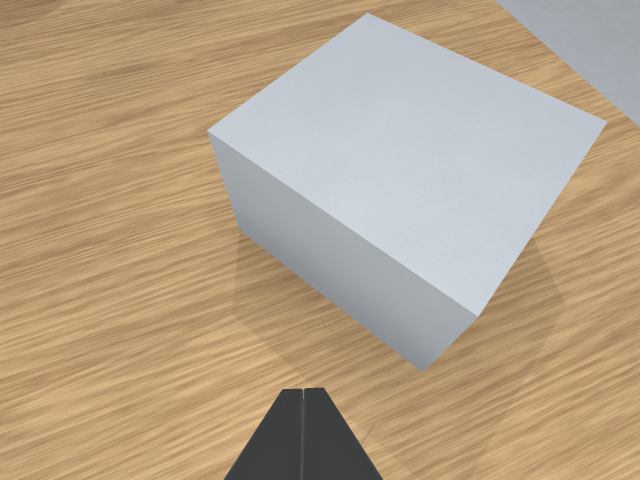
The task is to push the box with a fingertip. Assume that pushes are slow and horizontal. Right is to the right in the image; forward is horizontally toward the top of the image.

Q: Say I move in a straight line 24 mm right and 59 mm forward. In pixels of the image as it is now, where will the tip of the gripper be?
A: (379, 208)

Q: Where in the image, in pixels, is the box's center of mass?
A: (393, 184)

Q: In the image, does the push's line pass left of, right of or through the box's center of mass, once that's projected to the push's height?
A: Through it

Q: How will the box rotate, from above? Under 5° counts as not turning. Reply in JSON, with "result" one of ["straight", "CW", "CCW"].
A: {"result": "straight"}

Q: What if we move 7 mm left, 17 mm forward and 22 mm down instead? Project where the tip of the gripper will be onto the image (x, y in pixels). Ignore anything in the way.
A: (285, 354)

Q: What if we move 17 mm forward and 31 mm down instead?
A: (307, 361)

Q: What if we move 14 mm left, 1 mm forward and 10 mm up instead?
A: (241, 388)

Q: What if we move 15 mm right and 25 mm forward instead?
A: (358, 304)

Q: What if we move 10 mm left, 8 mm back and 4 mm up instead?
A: (260, 429)

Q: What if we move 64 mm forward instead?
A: (307, 195)

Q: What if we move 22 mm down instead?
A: (306, 410)

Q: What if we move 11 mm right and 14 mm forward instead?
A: (344, 344)
